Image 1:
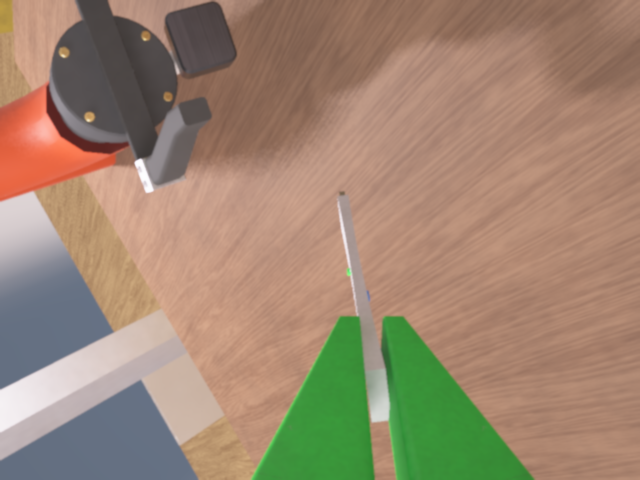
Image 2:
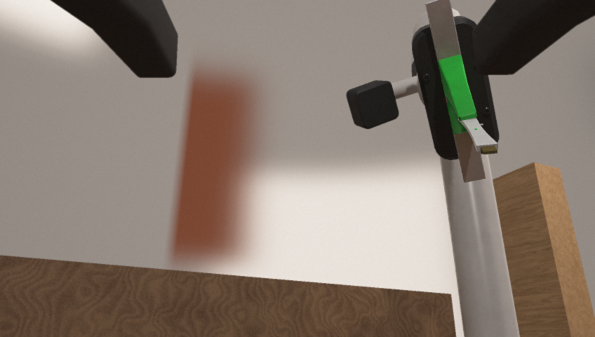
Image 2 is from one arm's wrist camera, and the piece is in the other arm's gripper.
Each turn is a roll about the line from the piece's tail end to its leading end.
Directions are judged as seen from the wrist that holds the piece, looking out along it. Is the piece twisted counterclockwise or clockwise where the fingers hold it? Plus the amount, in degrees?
Counterclockwise, 8°
